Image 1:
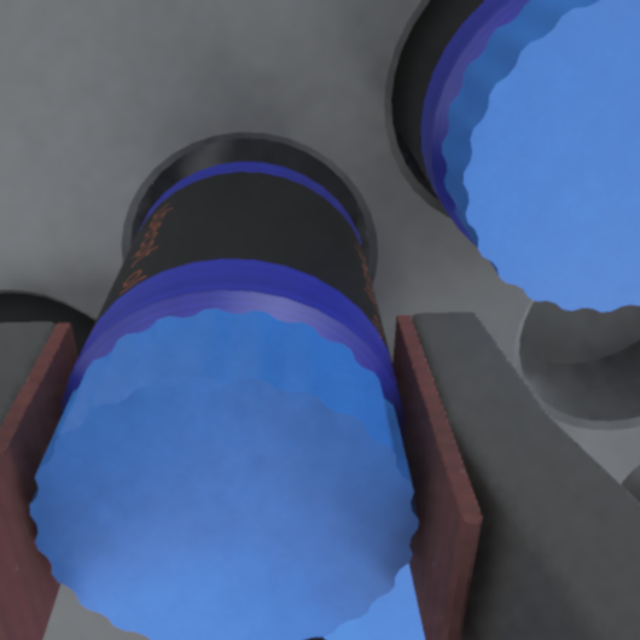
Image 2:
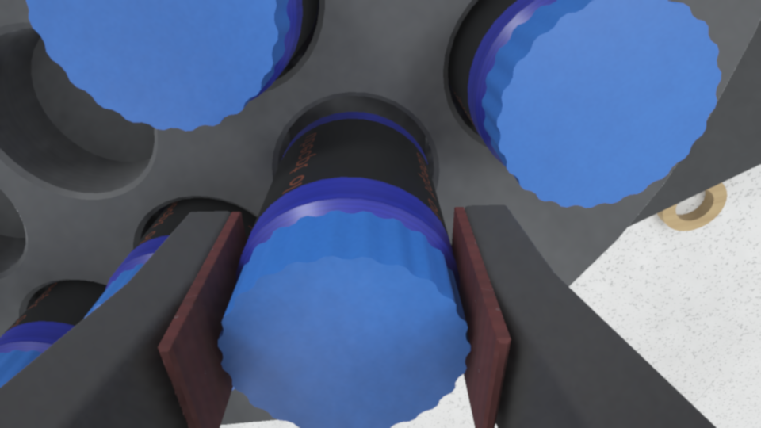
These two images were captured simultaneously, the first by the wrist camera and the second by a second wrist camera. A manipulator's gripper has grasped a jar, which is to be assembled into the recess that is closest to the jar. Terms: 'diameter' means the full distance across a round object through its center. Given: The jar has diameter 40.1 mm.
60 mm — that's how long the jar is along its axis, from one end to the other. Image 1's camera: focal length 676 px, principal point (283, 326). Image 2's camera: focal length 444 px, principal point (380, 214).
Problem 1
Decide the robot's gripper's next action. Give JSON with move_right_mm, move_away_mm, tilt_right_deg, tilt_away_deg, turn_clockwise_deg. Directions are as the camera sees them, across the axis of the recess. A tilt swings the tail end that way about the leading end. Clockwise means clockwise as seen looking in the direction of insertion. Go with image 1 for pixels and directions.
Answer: {"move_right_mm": -0.1, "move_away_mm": 0.0, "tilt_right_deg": 0, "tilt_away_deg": 0, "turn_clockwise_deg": 0}
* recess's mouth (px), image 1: (250, 260)
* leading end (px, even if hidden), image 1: (250, 270)
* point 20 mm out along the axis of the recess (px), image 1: (245, 314)
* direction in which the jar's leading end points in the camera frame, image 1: [0.00, -0.51, 0.86]
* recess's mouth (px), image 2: (356, 175)
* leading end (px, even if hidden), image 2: (355, 181)
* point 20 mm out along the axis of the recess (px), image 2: (354, 211)
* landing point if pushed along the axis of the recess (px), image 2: (355, 175)
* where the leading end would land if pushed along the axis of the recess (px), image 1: (250, 260)
